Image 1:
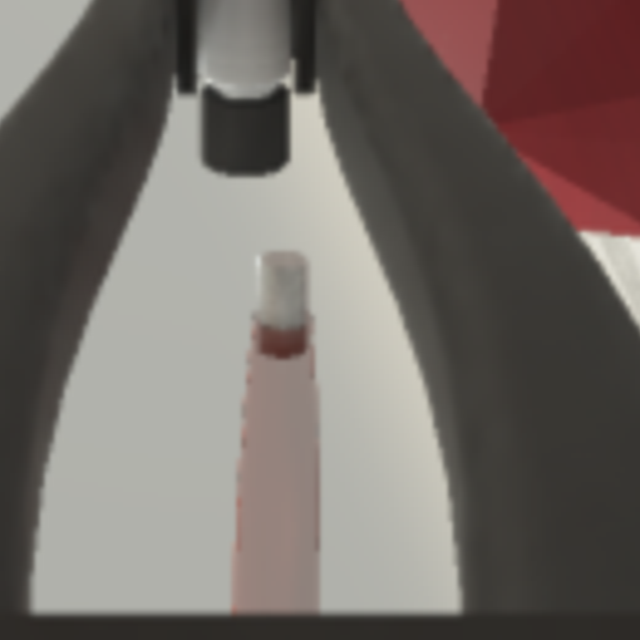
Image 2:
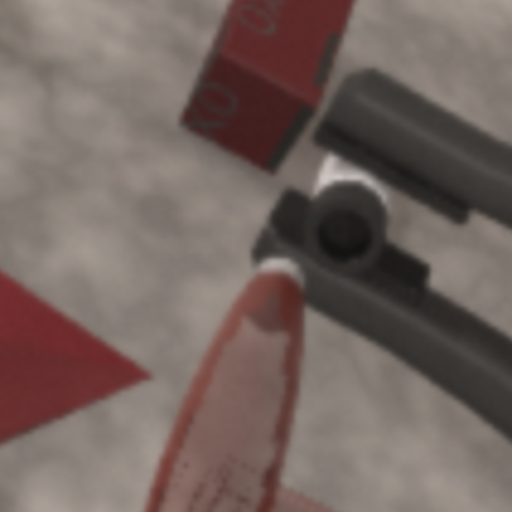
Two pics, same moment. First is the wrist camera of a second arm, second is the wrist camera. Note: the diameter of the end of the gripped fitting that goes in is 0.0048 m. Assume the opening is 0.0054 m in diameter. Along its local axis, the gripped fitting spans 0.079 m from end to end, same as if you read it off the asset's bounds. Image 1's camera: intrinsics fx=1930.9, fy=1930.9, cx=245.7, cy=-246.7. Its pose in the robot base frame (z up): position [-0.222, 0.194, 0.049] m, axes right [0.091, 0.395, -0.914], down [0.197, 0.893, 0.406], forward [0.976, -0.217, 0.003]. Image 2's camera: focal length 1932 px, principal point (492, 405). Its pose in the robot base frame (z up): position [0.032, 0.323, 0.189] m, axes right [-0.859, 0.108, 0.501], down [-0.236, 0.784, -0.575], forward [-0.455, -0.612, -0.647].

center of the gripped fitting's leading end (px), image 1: (283, 259)
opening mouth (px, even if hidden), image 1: (245, 163)
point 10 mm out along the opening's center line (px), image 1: (245, 265)
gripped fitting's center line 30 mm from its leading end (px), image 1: (277, 551)
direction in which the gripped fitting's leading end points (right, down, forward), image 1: [0.02, -0.99, -0.14]
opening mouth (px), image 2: (343, 236)
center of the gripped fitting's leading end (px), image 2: (279, 280)
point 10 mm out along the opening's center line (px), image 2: (336, 265)
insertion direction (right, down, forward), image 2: [0.00, -0.36, 0.93]
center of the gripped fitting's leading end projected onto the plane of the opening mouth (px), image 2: (290, 247)
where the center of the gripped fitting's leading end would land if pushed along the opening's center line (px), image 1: (284, 147)

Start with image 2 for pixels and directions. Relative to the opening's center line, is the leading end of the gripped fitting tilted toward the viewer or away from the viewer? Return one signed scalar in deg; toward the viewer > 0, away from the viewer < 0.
-0.9

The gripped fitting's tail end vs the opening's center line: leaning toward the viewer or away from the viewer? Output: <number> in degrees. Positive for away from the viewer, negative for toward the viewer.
-0.9

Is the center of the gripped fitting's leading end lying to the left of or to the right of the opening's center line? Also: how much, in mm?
left, 4.9 mm

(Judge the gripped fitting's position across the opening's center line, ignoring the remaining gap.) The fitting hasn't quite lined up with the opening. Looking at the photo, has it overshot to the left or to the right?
It has overshot to the left.
